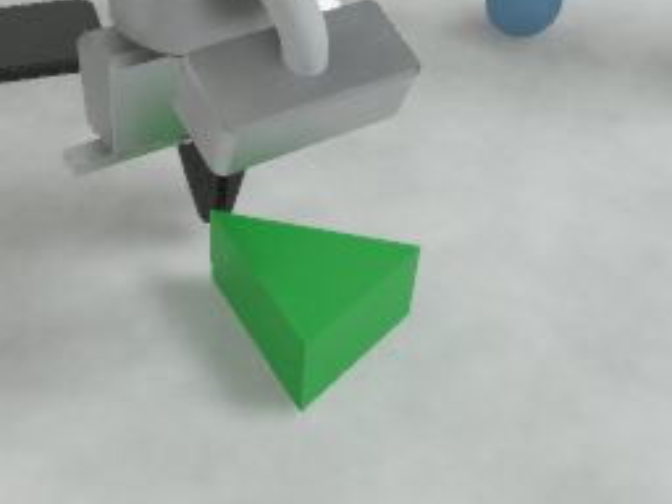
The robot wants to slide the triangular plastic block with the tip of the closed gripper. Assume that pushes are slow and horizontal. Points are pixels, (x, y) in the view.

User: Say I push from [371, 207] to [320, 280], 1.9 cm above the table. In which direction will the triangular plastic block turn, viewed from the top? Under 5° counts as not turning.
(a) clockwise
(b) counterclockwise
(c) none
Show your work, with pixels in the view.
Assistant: In the view, it goes mostly down.
The center of mass is at [308, 298].
The push's line passes through the center of mass.
Pushing down, through the center of mass, slides it with almost no turn.
Answer: c
